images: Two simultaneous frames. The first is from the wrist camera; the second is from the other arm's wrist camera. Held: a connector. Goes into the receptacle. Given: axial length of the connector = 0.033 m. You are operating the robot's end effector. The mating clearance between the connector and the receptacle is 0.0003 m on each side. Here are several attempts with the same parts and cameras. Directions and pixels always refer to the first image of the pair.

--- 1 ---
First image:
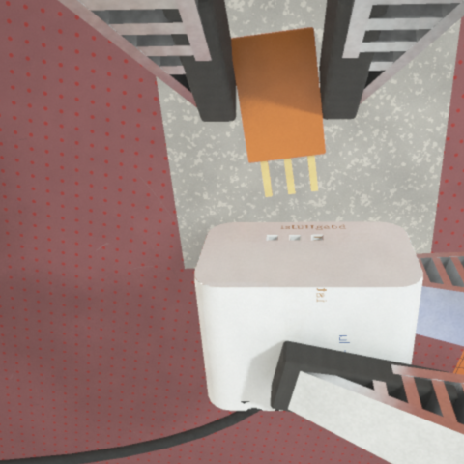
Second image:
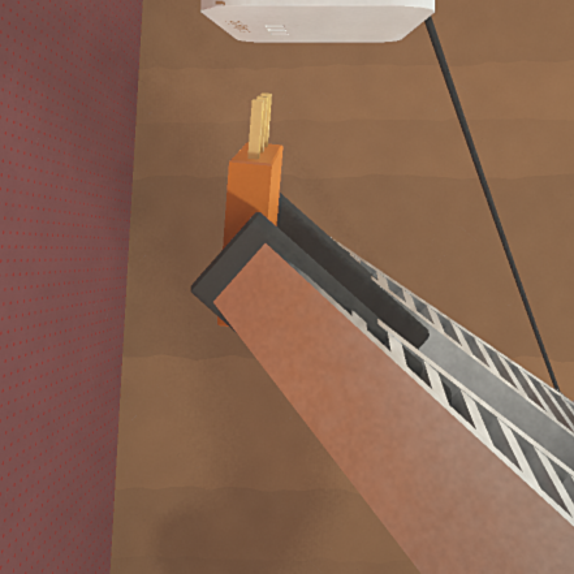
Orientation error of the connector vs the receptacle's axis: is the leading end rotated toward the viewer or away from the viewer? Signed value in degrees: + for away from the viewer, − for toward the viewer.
-5

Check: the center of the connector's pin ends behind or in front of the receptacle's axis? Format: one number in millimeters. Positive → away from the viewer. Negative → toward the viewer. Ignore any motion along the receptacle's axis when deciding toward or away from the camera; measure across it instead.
2

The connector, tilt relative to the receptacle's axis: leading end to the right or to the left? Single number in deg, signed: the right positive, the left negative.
6
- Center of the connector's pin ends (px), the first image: [291, 192]
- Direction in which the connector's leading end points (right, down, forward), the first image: [0.13, 0.91, 0.40]

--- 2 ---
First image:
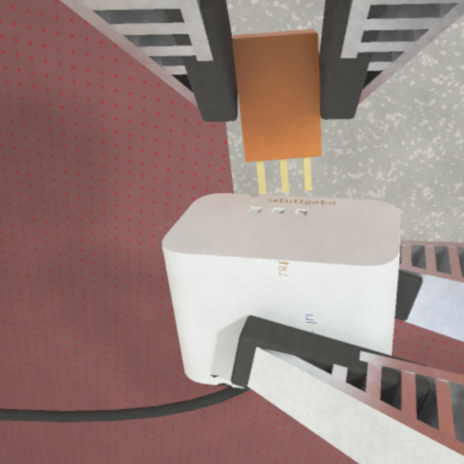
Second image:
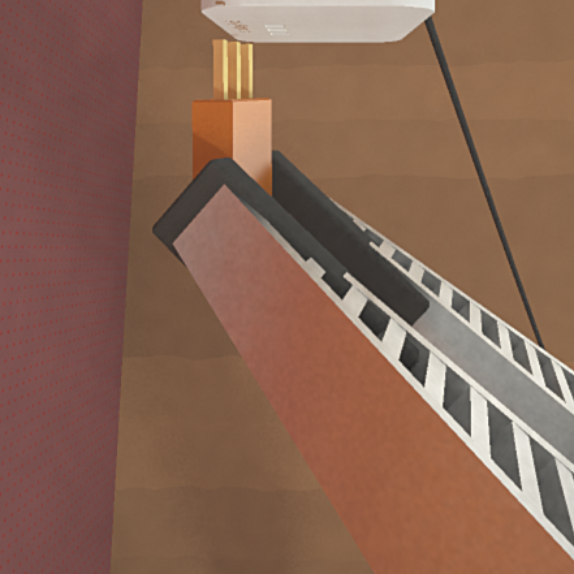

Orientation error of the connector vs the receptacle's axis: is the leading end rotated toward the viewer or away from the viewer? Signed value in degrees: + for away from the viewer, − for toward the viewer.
0

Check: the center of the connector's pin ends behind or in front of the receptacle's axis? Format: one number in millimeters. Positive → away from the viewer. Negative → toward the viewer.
6

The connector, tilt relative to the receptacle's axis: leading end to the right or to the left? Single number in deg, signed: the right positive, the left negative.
1
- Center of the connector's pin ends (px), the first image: [285, 191]
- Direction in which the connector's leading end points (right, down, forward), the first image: [0.07, 0.87, 0.49]

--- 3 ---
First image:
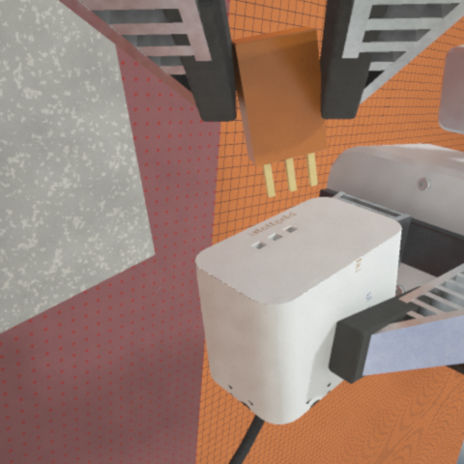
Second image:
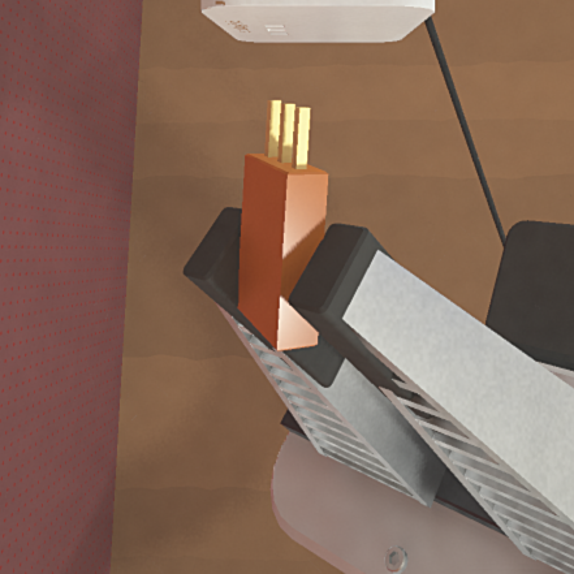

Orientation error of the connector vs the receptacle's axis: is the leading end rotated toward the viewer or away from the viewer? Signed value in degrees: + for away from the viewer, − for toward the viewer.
0

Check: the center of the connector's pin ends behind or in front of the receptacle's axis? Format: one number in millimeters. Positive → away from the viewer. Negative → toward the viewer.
2

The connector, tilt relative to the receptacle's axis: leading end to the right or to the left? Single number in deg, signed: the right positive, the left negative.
6
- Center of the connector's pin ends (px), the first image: [292, 189]
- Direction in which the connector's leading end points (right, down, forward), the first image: [0.13, 0.85, 0.50]

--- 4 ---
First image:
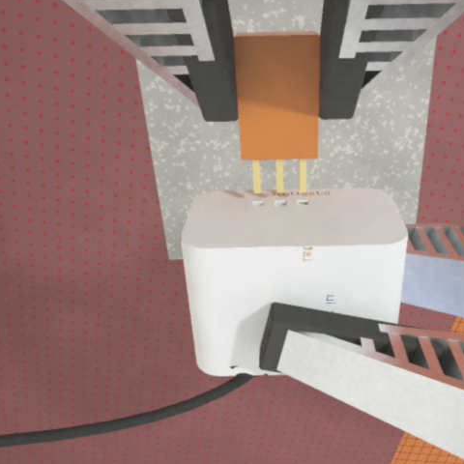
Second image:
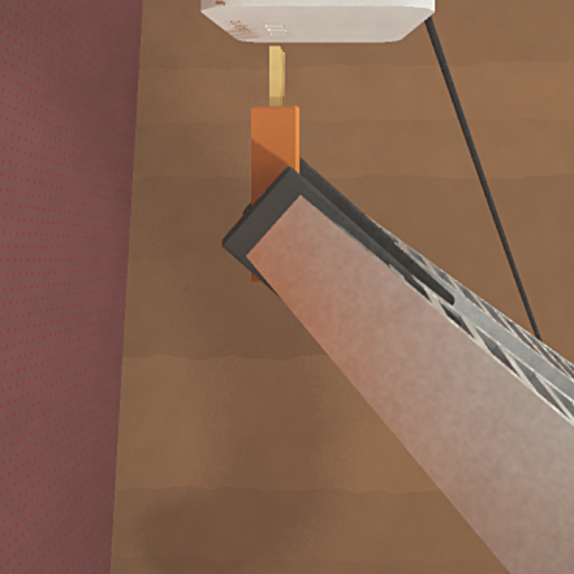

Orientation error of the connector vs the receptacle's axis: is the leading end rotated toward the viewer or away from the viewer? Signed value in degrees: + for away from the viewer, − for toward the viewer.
0

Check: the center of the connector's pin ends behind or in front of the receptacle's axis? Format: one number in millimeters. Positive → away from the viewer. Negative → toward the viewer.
0

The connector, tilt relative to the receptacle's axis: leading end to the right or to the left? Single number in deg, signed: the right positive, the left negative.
0
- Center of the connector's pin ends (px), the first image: [280, 191]
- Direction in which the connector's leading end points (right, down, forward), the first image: [0.02, 0.87, 0.48]
